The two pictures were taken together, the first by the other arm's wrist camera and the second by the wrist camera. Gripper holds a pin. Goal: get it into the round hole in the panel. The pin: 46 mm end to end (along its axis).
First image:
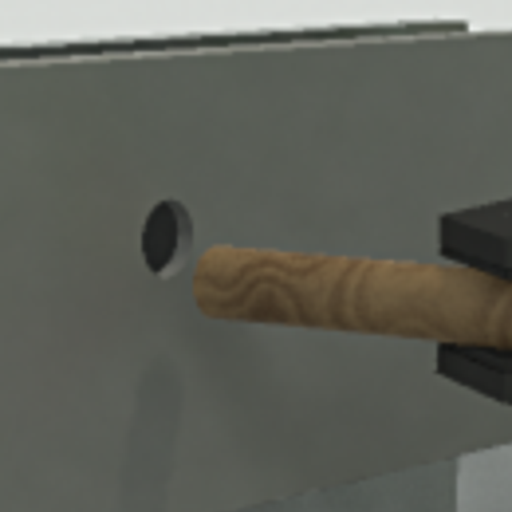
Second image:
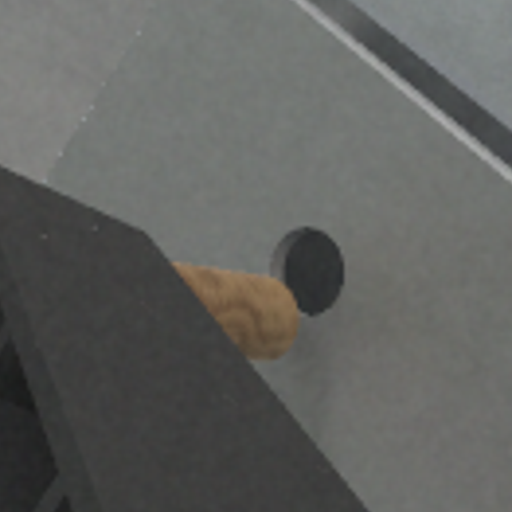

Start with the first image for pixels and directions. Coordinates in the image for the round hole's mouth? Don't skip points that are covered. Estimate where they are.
(167, 238)
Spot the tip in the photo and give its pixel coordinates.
(216, 282)
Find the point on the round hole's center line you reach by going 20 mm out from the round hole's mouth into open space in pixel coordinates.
(321, 258)
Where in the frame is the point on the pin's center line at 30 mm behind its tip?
(459, 305)
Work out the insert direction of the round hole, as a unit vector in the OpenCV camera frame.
[-0.81, -0.16, 0.56]
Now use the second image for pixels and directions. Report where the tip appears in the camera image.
(262, 318)
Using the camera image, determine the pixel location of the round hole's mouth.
(306, 271)
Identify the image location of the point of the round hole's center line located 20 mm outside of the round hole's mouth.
(162, 250)
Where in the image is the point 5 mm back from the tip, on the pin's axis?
(228, 314)
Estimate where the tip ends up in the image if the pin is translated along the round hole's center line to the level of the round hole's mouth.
(294, 322)
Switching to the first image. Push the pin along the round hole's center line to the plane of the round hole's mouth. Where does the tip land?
(180, 277)
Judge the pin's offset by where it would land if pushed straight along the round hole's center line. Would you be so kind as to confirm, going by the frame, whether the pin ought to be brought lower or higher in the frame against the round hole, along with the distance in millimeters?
Higher, 4 mm
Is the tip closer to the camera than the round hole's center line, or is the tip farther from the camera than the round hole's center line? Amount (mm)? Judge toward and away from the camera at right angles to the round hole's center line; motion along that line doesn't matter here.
Farther, 3 mm
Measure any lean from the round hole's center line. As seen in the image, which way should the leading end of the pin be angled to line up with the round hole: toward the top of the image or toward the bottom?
top
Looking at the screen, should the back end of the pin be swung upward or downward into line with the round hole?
downward
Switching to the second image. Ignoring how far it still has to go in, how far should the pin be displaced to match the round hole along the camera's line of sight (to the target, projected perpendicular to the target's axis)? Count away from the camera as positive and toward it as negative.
-1 mm
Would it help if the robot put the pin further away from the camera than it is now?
No
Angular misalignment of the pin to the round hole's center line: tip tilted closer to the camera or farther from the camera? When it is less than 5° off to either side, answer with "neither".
neither
